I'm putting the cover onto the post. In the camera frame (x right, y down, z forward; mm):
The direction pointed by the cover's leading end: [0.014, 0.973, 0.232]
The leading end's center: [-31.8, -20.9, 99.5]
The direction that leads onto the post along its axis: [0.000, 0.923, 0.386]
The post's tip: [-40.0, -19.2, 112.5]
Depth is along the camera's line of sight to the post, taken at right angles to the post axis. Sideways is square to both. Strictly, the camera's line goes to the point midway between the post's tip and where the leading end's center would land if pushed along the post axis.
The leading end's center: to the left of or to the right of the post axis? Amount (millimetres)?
right, 4.1 mm
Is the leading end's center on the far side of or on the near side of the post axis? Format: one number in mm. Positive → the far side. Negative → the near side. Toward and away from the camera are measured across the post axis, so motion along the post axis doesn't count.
-13.4
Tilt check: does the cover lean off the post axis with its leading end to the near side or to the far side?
near side
